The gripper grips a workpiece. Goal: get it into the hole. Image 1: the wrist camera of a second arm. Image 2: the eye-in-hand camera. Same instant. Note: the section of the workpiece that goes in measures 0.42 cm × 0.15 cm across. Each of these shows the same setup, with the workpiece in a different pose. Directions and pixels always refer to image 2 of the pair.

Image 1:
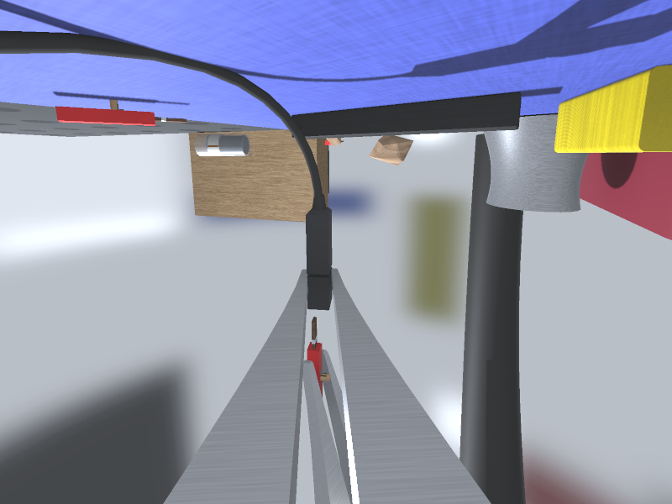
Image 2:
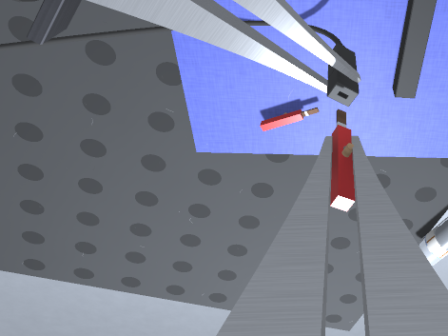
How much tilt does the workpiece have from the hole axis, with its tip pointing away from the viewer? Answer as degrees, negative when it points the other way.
0
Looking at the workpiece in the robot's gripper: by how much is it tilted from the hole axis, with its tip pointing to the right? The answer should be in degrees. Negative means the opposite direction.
0
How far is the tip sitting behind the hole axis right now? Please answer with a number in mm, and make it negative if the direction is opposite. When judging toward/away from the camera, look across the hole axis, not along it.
3

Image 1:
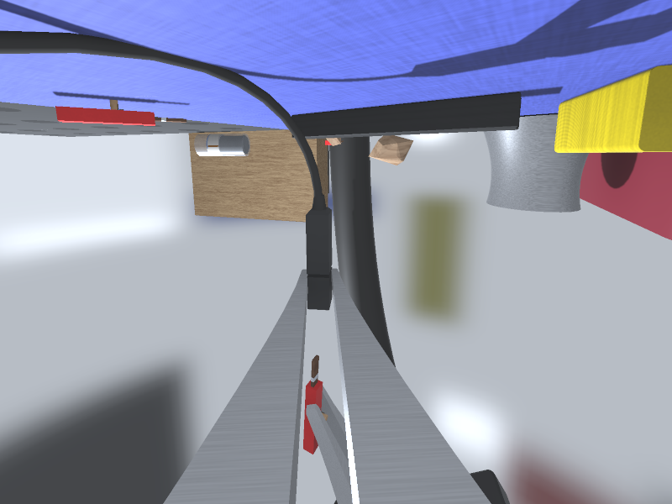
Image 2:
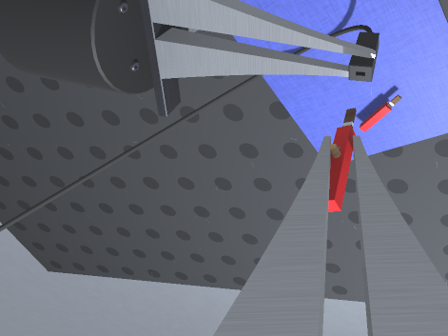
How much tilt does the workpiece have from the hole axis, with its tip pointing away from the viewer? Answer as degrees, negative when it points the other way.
-3
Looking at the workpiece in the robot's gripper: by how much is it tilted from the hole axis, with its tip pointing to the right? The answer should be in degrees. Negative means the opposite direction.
-1
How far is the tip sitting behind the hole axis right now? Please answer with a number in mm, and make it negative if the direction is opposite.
3

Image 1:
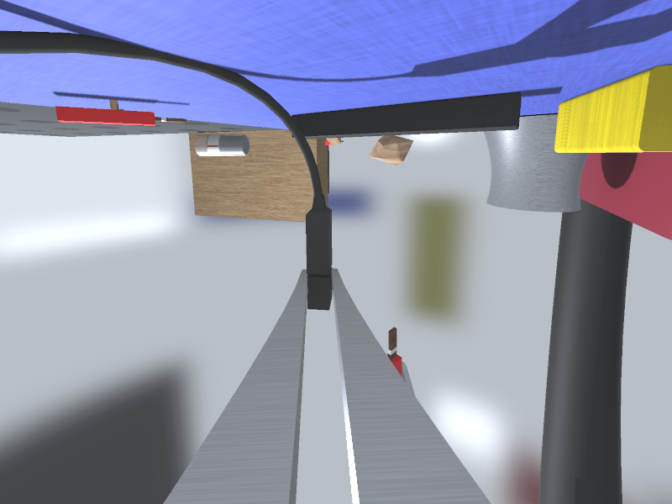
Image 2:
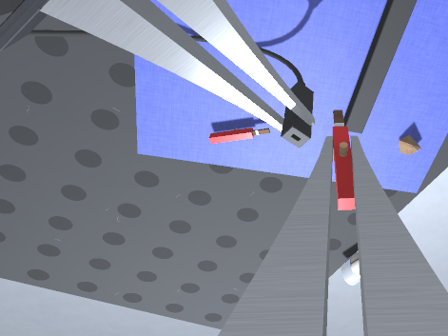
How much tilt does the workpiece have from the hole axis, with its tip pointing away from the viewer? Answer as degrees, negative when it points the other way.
0
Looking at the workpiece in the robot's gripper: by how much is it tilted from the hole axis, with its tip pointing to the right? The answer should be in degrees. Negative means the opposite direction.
-2
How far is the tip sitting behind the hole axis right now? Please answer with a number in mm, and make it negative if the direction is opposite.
-25

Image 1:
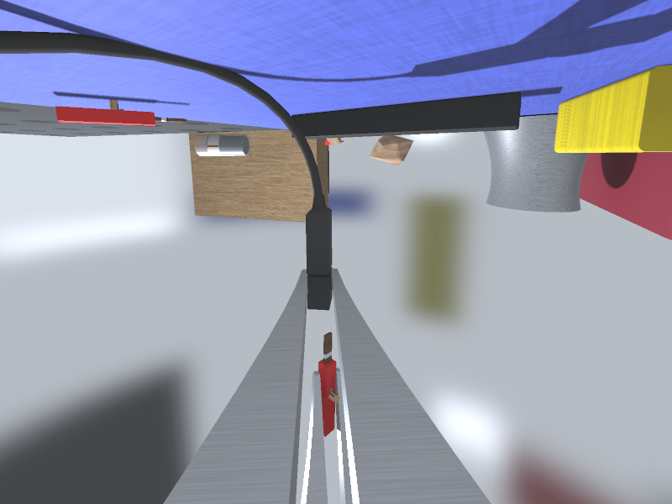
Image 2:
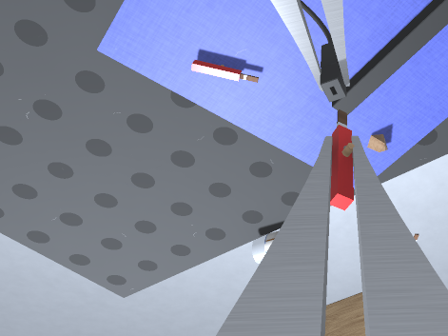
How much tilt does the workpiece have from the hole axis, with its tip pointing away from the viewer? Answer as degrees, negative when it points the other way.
2
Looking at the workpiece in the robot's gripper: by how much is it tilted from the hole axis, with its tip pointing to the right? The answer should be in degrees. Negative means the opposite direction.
2
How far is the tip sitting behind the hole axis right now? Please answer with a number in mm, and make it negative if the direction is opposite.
1

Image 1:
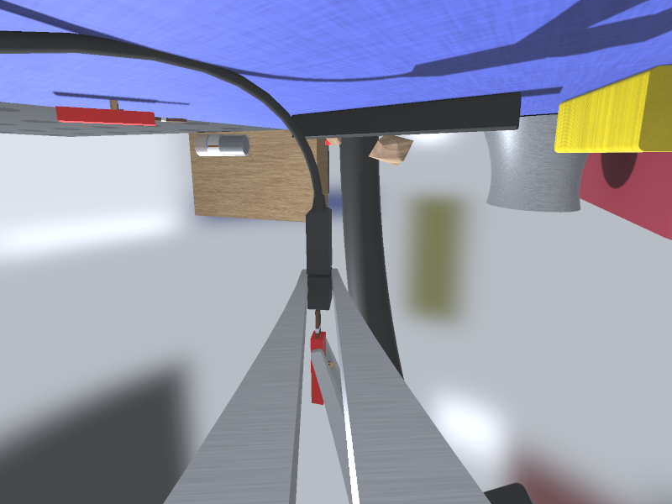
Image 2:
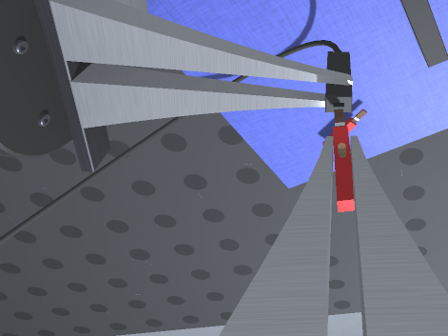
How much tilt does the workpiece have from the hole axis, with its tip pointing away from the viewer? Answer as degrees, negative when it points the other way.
-1
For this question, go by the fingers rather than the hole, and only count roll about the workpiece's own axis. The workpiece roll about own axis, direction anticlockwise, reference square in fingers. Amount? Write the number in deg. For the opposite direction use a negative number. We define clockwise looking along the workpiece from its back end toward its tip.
3
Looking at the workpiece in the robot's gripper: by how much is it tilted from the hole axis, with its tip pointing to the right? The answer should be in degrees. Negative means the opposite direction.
-3
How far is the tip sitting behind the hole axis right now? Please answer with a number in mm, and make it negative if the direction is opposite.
1

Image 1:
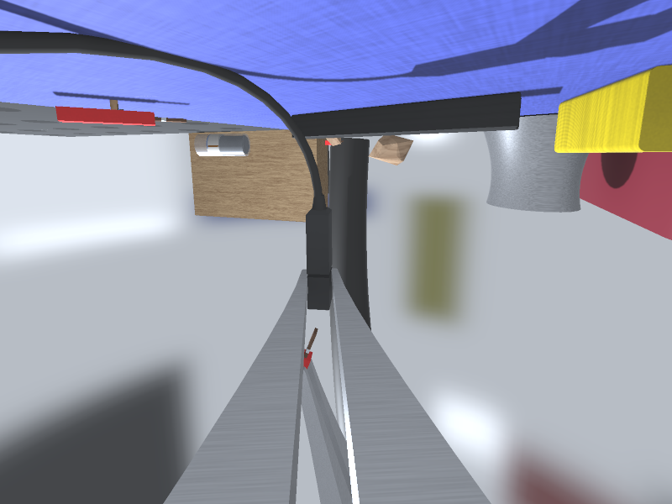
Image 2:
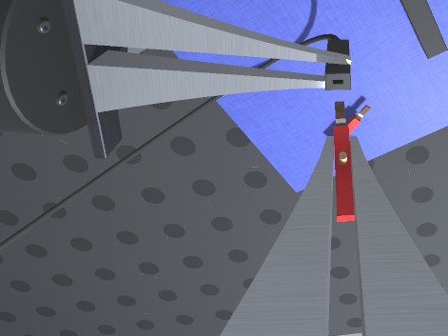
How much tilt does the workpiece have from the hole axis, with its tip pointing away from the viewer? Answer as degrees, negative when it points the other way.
-21
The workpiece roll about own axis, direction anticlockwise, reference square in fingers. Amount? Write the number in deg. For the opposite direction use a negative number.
0
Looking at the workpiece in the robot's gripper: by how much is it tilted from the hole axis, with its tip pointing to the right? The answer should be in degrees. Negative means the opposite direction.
-3
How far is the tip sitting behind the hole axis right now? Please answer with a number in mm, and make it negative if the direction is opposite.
2
